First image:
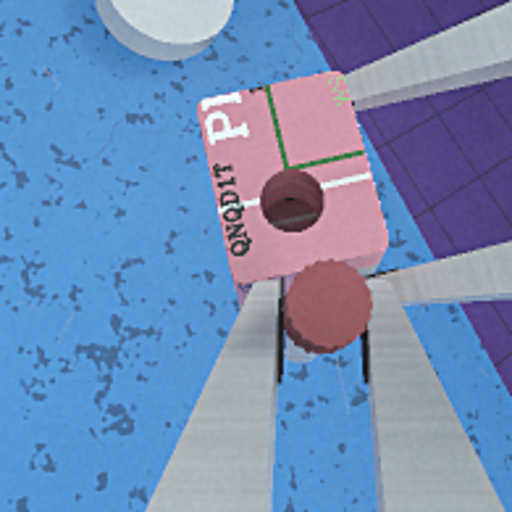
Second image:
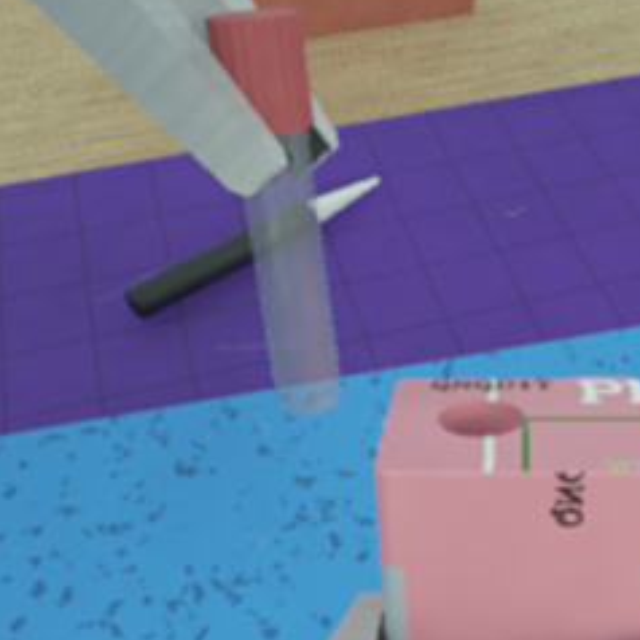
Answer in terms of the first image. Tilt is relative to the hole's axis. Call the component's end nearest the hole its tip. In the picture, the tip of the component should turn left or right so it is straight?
right
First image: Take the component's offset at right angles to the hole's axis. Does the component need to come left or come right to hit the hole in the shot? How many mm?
Left, 1 mm
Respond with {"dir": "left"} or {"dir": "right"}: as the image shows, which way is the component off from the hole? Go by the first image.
{"dir": "right"}
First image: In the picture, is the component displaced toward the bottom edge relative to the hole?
Yes
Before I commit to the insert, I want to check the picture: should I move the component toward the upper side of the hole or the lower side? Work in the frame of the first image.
Move it toward the upper side in the picture.
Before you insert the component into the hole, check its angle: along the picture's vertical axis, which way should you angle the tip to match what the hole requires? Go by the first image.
Down
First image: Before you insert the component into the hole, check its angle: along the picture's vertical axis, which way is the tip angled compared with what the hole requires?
Up
